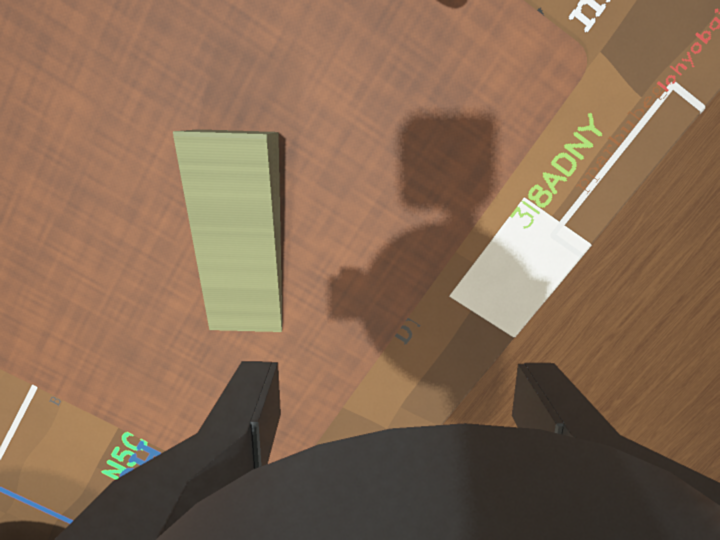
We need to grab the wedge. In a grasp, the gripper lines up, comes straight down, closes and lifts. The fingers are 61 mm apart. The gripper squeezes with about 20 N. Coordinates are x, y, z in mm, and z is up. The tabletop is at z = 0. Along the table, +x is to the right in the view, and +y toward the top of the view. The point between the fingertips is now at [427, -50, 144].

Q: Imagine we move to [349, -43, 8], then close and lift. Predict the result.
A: It's held firmly, and lifts cleanly.
